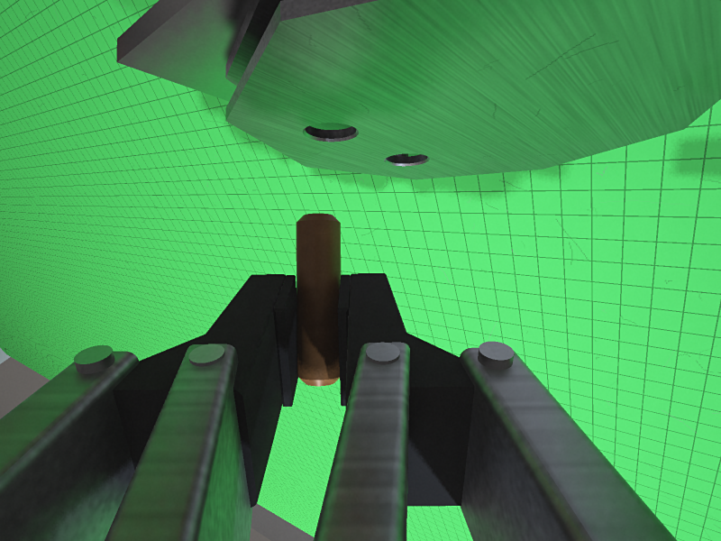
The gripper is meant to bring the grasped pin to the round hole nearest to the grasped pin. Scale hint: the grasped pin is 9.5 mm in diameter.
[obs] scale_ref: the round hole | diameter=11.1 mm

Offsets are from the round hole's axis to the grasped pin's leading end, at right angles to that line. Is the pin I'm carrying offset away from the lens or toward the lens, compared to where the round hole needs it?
It's offset toward the lens.

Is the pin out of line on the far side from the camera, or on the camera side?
On the camera side, 2 mm.

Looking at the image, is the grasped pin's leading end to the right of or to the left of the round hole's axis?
left

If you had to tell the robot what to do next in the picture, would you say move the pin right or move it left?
I'd say move it right.
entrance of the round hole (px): (330, 132)
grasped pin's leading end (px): (318, 215)
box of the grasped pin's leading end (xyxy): [303, 213, 332, 217]
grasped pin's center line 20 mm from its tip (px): (319, 309)
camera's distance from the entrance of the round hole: 10.1 cm
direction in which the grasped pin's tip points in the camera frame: [-0.01, -1.00, 0.02]
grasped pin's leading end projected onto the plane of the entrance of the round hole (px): (317, 130)
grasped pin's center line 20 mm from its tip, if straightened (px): (319, 309)
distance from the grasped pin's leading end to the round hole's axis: 3 mm
